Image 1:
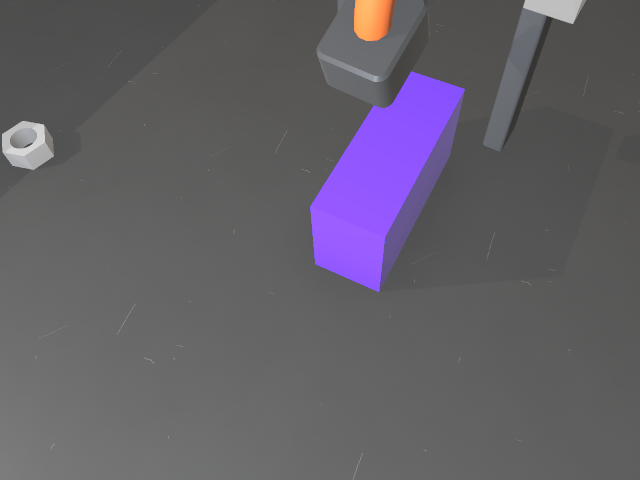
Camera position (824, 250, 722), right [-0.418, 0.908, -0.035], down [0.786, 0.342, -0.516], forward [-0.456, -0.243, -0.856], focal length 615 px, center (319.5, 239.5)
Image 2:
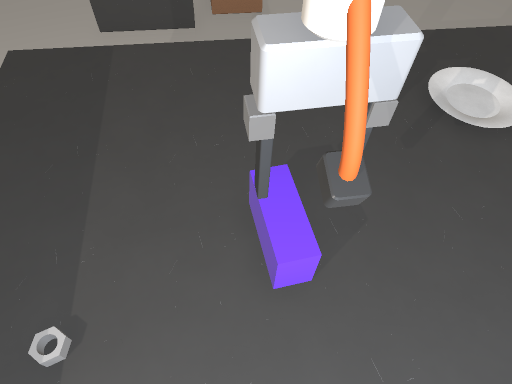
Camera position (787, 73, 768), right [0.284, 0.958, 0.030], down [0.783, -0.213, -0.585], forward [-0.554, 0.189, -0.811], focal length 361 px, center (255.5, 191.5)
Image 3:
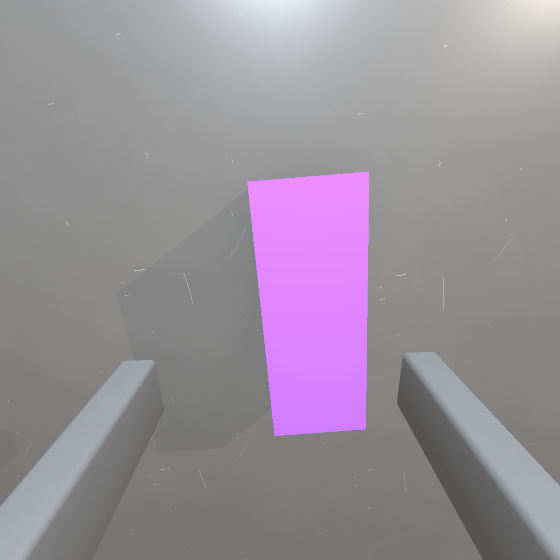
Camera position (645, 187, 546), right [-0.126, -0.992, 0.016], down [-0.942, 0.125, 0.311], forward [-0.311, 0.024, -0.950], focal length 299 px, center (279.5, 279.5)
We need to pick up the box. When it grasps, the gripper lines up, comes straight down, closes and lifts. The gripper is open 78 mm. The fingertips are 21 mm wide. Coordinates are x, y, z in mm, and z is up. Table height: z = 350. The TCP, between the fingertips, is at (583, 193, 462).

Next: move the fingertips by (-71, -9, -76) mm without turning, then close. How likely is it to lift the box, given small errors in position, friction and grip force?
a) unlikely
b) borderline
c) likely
b

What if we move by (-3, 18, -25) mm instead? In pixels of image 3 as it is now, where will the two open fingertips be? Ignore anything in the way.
(141, 357) and (330, 351)

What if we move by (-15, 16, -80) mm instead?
(189, 321) and (319, 318)

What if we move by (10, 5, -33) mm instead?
(173, 316) and (356, 311)

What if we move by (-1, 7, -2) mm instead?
(142, 385) and (373, 378)

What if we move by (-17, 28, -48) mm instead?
(150, 357) and (305, 353)

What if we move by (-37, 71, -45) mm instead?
(75, 403) and (227, 399)

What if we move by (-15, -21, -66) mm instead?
(249, 325) and (389, 321)

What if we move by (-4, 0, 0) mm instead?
(164, 393) and (397, 387)
